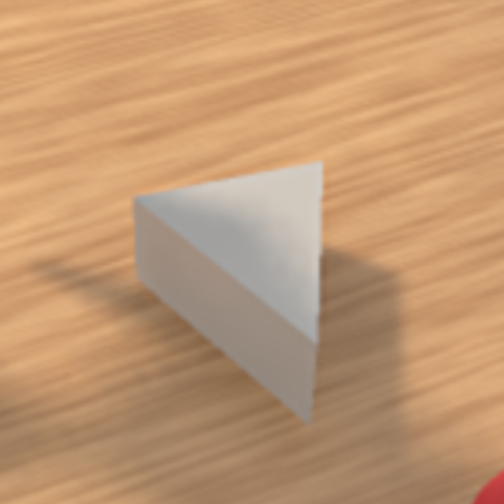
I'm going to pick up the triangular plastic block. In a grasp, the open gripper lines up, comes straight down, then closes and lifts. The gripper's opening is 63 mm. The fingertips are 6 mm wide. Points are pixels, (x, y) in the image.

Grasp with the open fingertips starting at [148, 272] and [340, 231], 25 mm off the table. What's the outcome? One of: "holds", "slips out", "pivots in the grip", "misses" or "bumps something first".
holds
